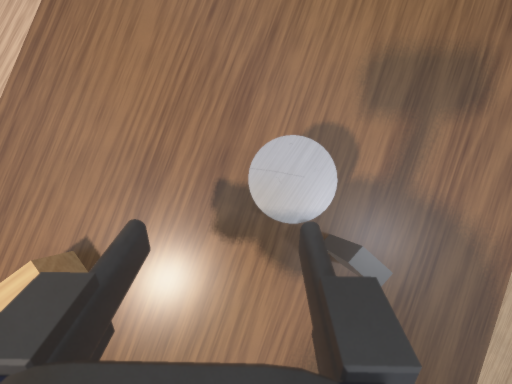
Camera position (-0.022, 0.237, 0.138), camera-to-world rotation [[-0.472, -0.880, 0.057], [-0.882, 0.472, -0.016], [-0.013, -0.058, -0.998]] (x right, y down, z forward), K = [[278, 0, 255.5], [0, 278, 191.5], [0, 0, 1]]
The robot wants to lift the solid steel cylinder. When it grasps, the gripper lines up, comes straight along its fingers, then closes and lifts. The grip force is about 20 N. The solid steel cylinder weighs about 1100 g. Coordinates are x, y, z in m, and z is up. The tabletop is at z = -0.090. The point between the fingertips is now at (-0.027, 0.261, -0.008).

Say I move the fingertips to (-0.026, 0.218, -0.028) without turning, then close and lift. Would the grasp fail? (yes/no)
no

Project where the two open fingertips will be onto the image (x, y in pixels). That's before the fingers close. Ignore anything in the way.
(225, 198) and (357, 200)
